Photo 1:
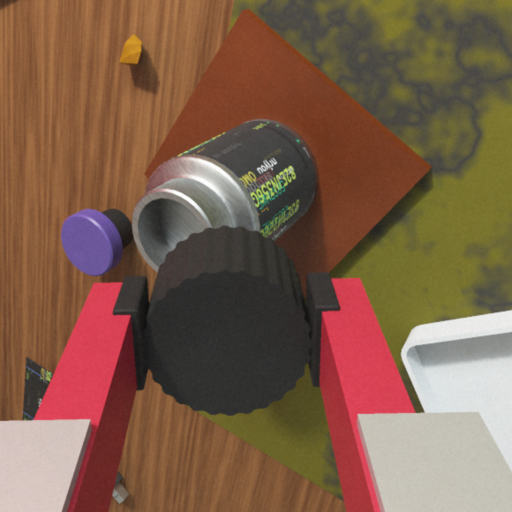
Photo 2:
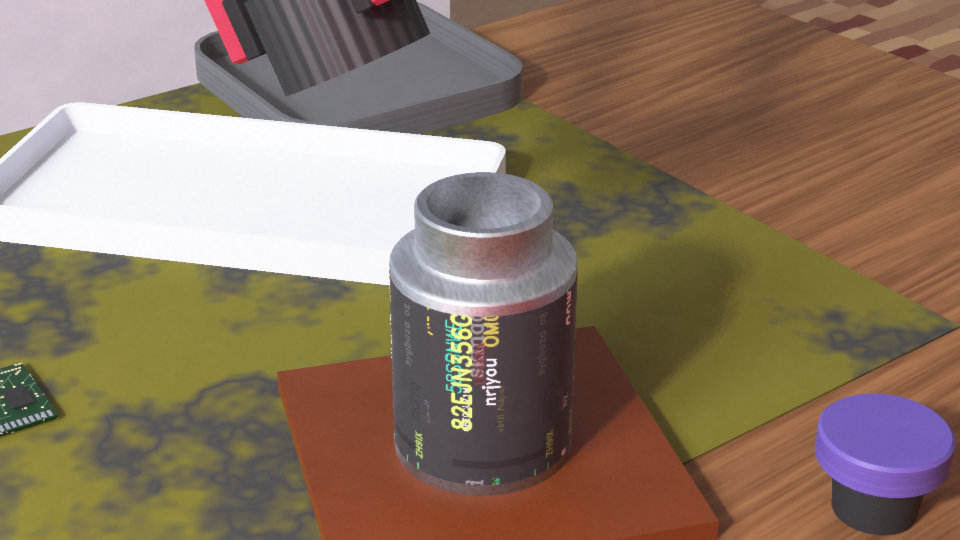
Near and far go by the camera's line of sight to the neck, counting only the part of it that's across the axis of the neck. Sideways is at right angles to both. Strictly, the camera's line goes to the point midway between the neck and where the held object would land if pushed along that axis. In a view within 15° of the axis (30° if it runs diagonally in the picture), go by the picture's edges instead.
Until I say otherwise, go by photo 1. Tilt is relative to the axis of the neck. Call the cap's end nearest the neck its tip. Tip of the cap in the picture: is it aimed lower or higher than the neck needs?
higher
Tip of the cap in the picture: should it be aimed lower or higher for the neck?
lower
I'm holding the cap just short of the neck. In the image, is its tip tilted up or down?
Up
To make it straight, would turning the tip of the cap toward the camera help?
Yes
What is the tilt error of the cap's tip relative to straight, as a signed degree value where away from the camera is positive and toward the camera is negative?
+23°
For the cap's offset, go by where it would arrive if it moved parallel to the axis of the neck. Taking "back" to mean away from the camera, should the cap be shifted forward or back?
back
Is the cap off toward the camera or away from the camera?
toward the camera
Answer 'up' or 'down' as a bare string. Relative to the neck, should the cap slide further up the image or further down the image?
up
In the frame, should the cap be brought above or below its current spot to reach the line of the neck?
Above
